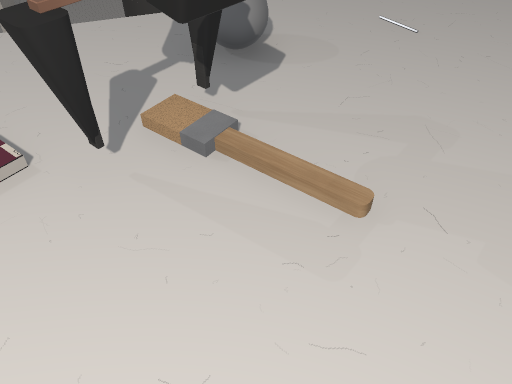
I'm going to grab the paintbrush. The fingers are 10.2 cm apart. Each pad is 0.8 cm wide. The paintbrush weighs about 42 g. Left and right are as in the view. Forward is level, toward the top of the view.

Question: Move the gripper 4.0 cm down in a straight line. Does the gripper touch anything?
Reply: Yes.
